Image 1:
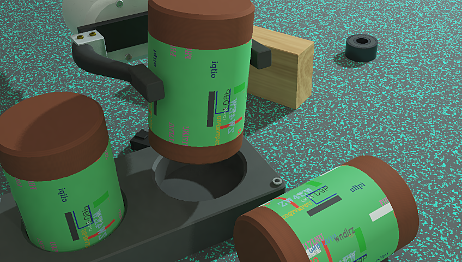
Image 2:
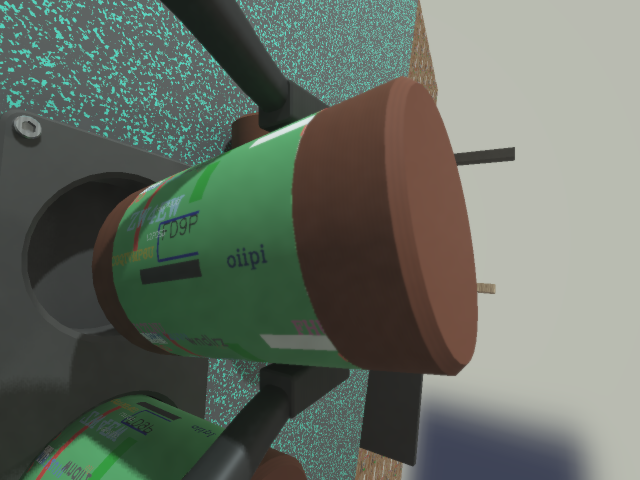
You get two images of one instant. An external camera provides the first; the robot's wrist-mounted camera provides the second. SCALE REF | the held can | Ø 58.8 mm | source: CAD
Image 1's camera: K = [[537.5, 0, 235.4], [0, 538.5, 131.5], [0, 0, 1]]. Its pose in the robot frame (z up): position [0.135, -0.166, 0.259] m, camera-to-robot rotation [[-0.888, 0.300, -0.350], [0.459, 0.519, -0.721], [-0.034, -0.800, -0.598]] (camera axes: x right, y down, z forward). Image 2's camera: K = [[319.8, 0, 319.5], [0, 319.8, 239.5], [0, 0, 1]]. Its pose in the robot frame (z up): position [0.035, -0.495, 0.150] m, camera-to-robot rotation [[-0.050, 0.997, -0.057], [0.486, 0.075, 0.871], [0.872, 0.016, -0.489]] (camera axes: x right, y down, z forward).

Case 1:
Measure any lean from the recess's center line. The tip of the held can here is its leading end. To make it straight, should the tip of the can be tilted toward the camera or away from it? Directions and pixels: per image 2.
The tip should be tilted 5° toward the camera.
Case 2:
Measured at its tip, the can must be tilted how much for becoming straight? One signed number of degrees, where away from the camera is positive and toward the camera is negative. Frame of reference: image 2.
-5°
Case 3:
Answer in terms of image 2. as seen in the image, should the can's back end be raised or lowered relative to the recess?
it should be lowered.
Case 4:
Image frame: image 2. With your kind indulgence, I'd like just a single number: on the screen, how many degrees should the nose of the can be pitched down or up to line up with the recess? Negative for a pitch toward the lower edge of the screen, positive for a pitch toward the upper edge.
+9°
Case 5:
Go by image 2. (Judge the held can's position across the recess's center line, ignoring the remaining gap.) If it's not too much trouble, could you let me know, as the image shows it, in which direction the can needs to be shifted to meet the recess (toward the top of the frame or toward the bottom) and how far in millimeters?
Toward the top of the frame, 2.2 mm
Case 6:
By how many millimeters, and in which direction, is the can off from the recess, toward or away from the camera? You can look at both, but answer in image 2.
4.2 mm away from the camera
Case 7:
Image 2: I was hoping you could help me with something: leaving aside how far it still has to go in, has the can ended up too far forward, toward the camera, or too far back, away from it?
back
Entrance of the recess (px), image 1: [199, 167]
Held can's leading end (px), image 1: [195, 141]
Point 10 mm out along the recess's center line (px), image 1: [198, 156]
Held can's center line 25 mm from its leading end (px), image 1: [197, 105]
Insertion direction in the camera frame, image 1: [0.03, 0.80, 0.60]
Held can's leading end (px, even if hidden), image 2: [183, 266]
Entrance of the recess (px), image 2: [129, 256]
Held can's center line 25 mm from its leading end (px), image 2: [232, 258]
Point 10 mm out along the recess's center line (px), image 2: [145, 257]
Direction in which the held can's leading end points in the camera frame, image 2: [-0.83, 0.15, 0.53]
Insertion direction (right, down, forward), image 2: [-0.87, -0.02, 0.49]
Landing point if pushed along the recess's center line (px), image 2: [139, 263]
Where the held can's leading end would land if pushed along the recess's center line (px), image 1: [198, 172]
